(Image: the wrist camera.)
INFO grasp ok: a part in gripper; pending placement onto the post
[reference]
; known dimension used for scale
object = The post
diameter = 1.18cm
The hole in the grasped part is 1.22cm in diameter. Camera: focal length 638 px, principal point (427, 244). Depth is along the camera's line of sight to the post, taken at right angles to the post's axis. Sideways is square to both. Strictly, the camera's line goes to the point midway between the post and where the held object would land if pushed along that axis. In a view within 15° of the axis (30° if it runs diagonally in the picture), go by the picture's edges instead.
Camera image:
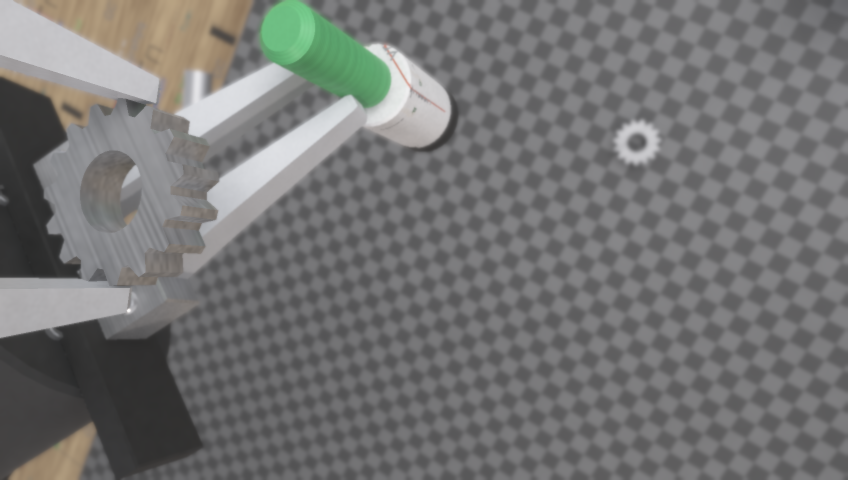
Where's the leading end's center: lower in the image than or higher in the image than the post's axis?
Lower
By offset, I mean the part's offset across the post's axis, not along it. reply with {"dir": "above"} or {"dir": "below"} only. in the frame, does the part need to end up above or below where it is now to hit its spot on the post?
{"dir": "above"}
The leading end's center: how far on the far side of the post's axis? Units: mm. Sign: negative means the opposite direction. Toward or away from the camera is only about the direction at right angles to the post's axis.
0.2
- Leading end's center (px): (149, 197)
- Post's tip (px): (280, 28)
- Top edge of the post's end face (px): (288, 6)
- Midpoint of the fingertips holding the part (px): (130, 193)
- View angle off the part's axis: 46 degrees
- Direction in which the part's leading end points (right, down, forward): [0.37, 0.05, 0.93]
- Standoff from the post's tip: 17.0 mm
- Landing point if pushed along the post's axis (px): (221, 207)
